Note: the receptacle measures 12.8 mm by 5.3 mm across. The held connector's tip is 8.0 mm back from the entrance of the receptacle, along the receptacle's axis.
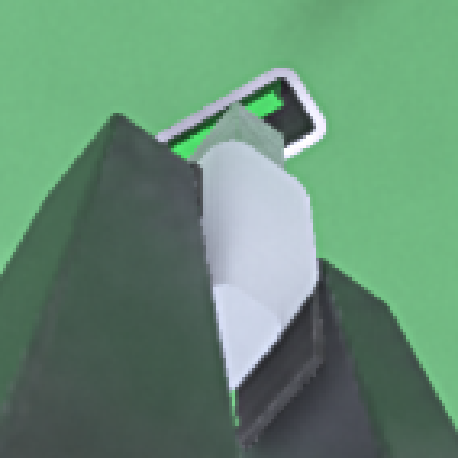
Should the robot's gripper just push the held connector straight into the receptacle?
No. Swing the held connector's back end 2.3 degrees further from the camera, pivoting on its tip. Roll it 21.2 degrees clockwise, as seen from its back end. Move the held connector 2 mm to the right. Then slide it straight in.
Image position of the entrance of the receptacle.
(229, 142)
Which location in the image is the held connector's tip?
(209, 179)
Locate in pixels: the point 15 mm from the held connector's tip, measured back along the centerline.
(208, 257)
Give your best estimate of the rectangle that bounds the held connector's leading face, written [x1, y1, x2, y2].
[135, 99, 284, 257]
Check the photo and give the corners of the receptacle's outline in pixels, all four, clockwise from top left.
(141, 154), (284, 73), (318, 129), (176, 208)
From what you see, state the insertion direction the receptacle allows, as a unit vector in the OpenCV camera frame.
[0.00, -0.40, 0.91]
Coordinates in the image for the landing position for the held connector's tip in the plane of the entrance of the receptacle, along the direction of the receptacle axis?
(209, 139)
